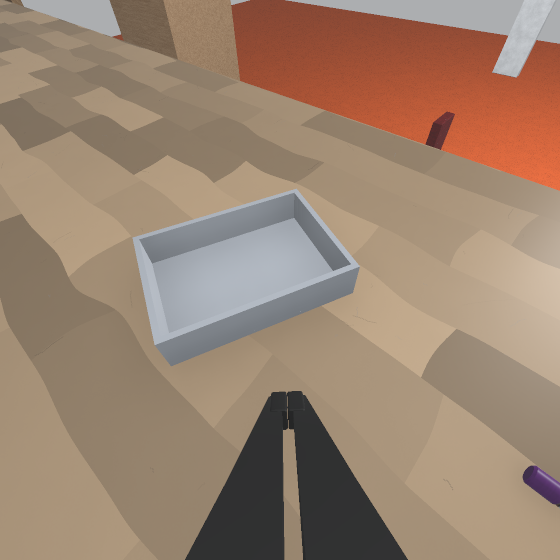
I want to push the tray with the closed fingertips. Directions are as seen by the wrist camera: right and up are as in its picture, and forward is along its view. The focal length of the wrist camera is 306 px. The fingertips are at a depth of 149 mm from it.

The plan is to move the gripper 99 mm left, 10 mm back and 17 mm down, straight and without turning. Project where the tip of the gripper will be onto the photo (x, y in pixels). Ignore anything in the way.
[69, 446]

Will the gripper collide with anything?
No.
